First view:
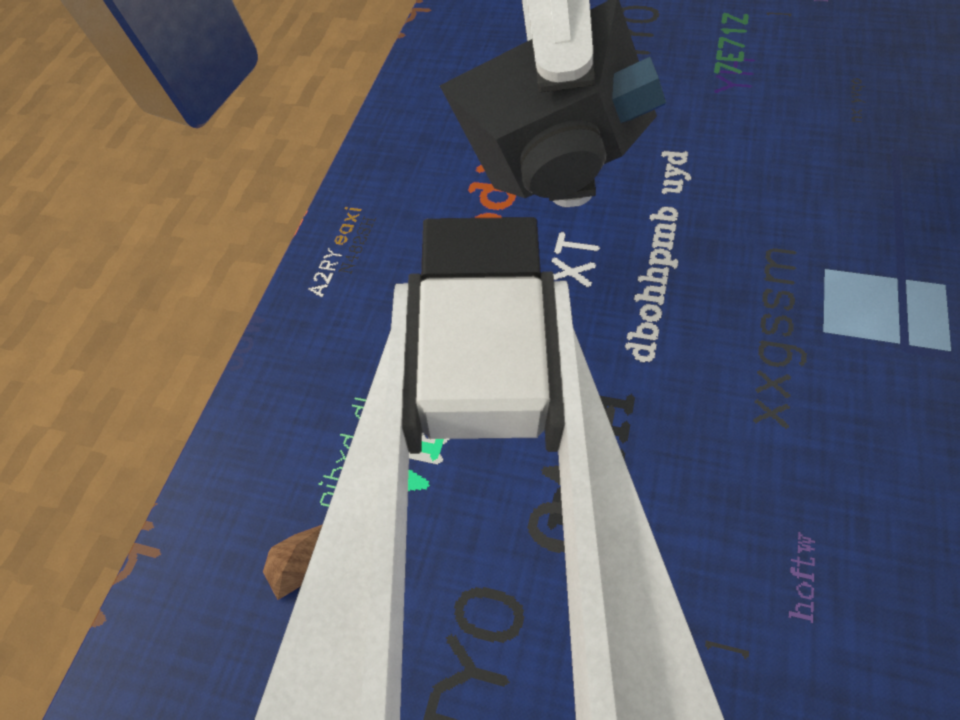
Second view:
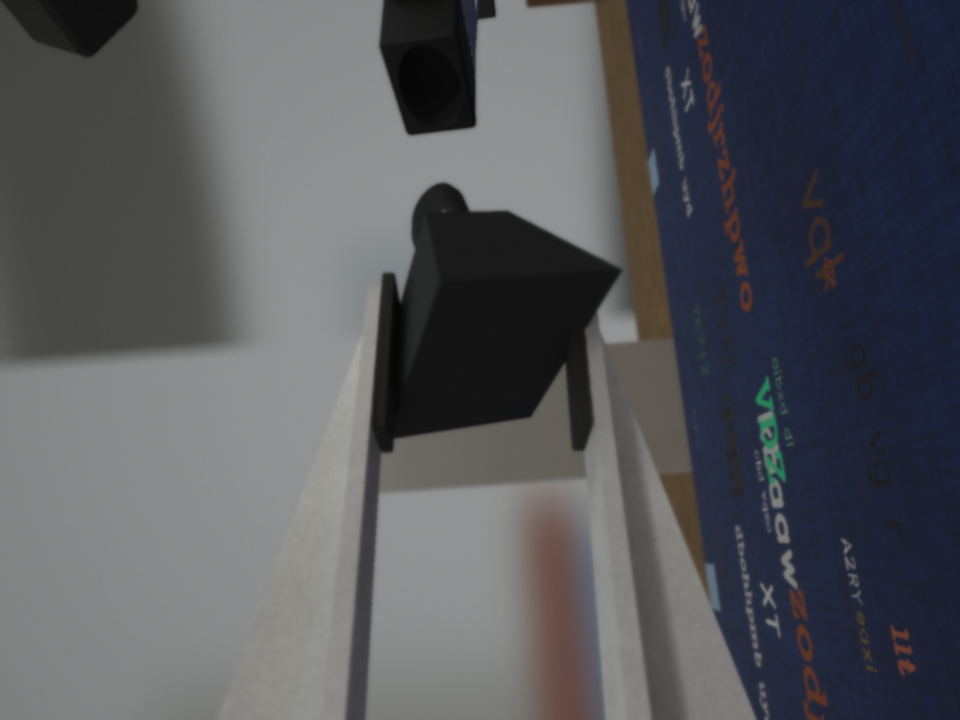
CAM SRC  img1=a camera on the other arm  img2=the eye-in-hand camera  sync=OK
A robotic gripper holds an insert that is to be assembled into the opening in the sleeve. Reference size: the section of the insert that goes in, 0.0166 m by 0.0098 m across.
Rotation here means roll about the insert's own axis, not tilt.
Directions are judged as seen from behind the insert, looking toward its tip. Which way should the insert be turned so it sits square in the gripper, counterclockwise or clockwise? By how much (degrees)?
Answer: 17 degrees counterclockwise
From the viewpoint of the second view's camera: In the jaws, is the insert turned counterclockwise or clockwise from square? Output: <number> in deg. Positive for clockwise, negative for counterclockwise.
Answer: 17
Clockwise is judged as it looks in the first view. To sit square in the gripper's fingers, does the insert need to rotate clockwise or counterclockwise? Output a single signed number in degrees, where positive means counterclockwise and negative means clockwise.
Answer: -17
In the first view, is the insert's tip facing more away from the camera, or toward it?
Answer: toward
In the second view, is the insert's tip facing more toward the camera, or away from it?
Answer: away
